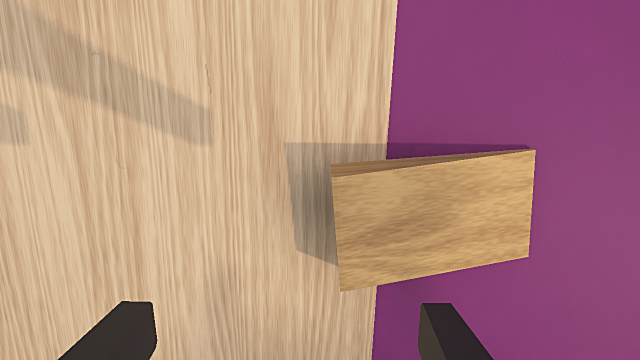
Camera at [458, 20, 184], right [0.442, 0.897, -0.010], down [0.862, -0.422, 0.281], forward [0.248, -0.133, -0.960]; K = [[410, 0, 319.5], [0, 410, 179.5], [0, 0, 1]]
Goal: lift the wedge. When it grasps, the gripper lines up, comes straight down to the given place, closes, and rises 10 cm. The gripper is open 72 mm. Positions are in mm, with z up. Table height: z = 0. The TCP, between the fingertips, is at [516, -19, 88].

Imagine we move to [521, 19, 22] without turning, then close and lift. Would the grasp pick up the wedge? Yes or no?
No

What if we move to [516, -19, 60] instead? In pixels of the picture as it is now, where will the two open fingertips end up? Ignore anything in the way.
[188, 270] and [400, 271]

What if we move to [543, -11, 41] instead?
[256, 295] and [438, 296]

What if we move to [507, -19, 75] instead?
[157, 273] and [398, 274]

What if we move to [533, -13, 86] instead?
[209, 356] and [462, 358]

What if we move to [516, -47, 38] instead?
[145, 271] and [326, 272]

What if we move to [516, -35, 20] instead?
[185, 240] and [350, 241]
